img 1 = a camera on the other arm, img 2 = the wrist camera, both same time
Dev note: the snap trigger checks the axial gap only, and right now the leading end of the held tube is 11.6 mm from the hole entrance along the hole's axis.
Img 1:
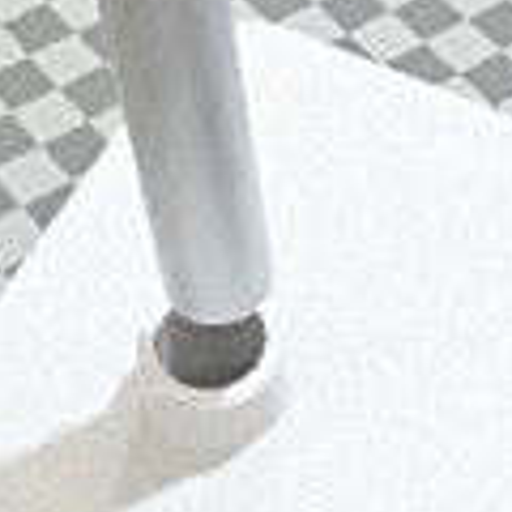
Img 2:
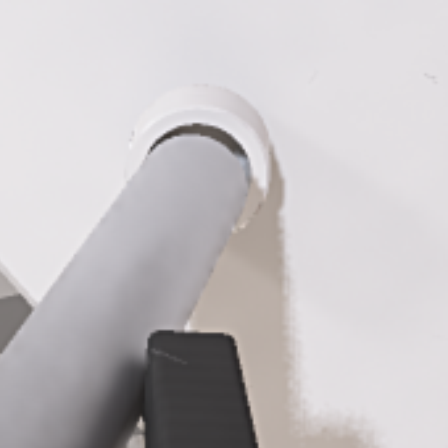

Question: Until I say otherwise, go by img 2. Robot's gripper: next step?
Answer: Tilt the held tube's back end 7 degrees right, pivoting on its tip. Shift the held tube 2.1 mm away from the camera. Then guide it straight in.
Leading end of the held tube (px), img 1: [218, 278]
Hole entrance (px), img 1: [210, 339]
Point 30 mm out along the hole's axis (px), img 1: [182, 190]
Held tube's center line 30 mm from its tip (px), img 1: [181, 87]
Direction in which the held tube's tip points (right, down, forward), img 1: [0.09, 0.66, 0.74]
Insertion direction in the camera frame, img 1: [0.06, 0.57, 0.82]
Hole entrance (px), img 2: [196, 176]
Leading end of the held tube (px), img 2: [191, 188]
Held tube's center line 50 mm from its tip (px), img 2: [92, 351]
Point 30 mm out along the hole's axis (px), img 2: [184, 261]
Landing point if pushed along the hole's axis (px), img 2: [196, 158]
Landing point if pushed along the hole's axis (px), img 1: [228, 333]
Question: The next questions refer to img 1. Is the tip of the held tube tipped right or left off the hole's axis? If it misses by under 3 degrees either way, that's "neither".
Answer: neither
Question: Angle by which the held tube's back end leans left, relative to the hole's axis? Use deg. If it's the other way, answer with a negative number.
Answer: 1
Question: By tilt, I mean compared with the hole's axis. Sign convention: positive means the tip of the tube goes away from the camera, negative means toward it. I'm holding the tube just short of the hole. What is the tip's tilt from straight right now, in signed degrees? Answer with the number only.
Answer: -7
